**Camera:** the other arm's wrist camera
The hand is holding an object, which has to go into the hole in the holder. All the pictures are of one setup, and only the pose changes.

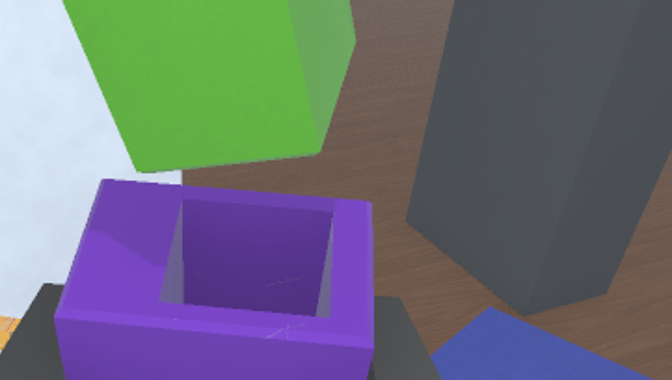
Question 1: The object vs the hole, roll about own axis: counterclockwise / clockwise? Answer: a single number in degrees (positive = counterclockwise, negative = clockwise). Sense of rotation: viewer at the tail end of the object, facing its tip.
-9.5
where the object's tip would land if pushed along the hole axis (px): [241, 249]

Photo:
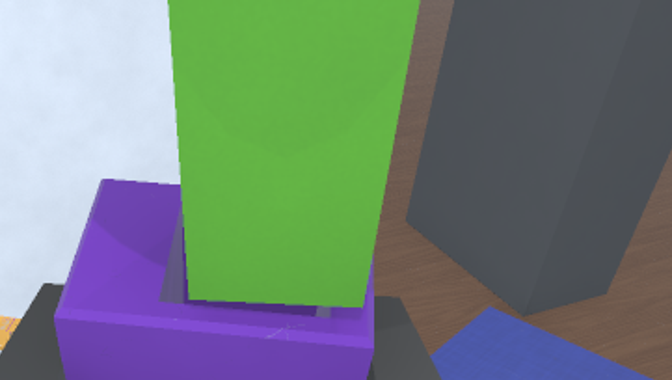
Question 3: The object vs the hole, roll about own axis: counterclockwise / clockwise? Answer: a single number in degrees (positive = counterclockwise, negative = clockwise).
1.2
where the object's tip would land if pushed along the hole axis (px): [277, 261]

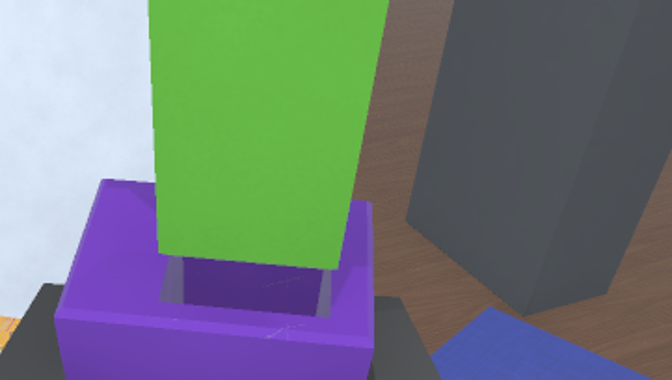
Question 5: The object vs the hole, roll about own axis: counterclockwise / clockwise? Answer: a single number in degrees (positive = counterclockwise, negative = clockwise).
0.0
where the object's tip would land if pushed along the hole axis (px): [251, 254]

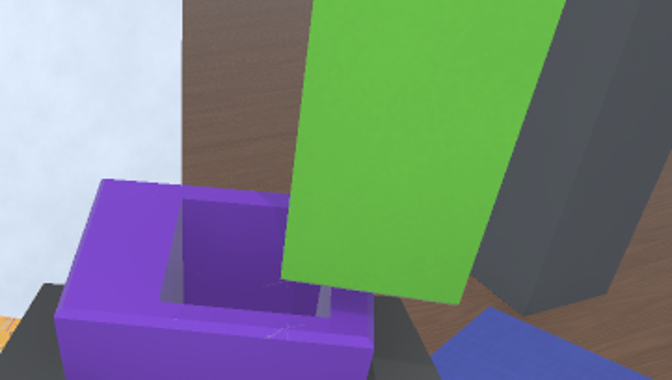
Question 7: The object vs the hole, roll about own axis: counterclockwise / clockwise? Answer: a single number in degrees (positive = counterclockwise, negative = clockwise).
-4.8
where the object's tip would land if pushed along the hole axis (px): [368, 265]

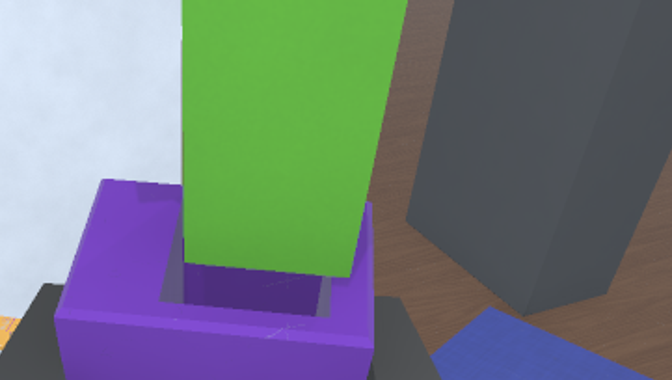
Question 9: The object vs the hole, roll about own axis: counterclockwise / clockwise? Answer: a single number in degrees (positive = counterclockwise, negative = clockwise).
-0.1
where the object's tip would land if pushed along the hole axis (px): [271, 229]

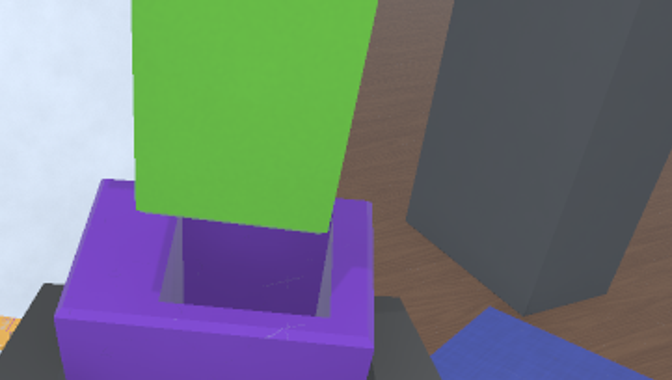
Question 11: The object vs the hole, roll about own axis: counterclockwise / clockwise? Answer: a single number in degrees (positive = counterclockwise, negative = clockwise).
0.0
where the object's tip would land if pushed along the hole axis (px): [234, 261]

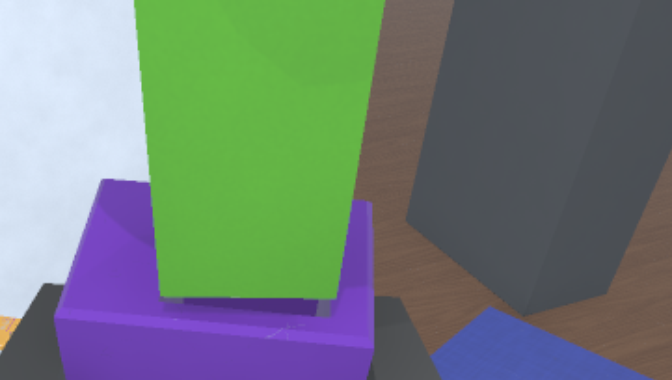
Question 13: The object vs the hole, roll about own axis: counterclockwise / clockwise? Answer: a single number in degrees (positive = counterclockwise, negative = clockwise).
4.9
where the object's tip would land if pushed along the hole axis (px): [246, 262]

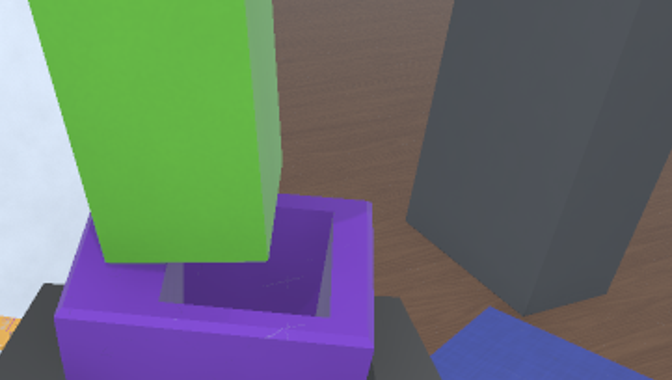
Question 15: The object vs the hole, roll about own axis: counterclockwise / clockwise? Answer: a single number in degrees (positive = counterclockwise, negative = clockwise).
-1.3
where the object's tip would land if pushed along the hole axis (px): [198, 226]
